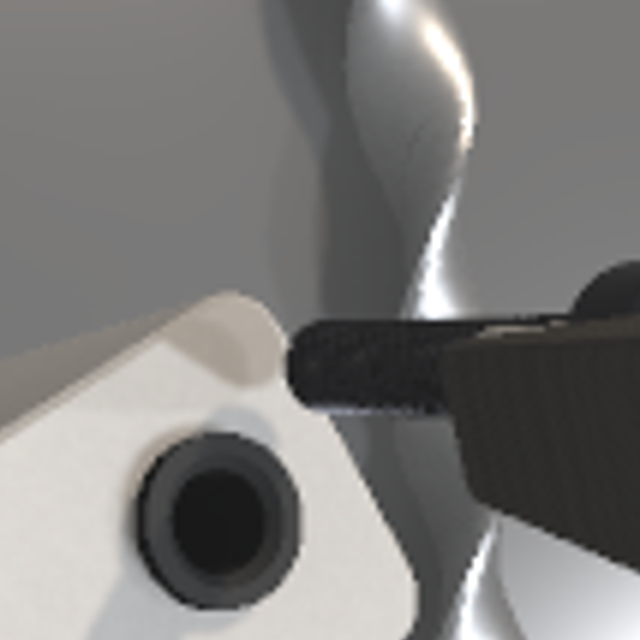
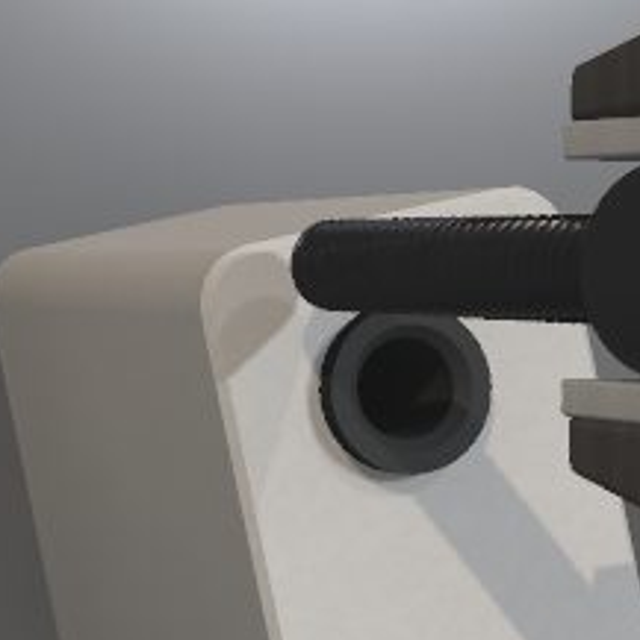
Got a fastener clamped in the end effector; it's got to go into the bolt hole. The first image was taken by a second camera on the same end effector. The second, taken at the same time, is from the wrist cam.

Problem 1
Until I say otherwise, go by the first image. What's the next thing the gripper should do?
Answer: Swing the fastener's tail end 7° up in the image, pivoting on its tip. Shift the fastener 8.4 mm down in the image and 6.9 mm closer to the camera. Then push it straight in.
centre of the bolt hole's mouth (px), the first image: [225, 520]
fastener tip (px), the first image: [321, 366]
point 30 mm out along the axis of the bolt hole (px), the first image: [501, 483]
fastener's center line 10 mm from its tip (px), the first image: [411, 367]
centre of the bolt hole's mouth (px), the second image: [412, 389]
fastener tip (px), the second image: [328, 265]
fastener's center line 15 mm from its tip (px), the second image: [476, 267]
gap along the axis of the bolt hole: 3.3 mm
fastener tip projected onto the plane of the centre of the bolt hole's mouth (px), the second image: [306, 265]
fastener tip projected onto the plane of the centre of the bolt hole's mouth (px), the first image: [294, 372]
